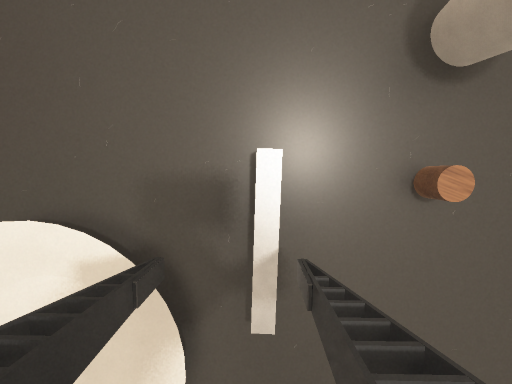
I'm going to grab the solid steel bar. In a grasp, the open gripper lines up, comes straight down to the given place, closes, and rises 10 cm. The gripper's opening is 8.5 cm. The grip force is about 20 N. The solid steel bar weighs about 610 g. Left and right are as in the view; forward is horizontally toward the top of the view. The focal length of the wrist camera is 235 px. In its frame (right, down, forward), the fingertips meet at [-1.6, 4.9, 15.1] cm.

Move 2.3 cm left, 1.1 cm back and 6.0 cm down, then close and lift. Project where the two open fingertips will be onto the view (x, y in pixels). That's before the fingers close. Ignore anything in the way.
[166, 251] and [260, 252]

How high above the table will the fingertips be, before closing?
0.5 cm

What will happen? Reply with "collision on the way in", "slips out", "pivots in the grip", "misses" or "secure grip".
collision on the way in

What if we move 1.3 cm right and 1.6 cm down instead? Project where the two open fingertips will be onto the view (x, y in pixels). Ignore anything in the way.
[192, 257] and [311, 259]

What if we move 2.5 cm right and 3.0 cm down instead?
[212, 251] and [322, 253]

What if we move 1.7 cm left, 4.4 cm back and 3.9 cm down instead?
[165, 299] and [267, 300]

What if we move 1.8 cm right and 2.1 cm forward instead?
[191, 236] and [325, 238]

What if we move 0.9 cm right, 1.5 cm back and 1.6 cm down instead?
[187, 278] and [306, 280]

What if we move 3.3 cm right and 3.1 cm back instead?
[217, 313] and [347, 315]

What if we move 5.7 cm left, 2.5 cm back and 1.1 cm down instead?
[92, 295] and [212, 297]

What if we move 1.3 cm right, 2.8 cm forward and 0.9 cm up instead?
[179, 227] and [322, 229]
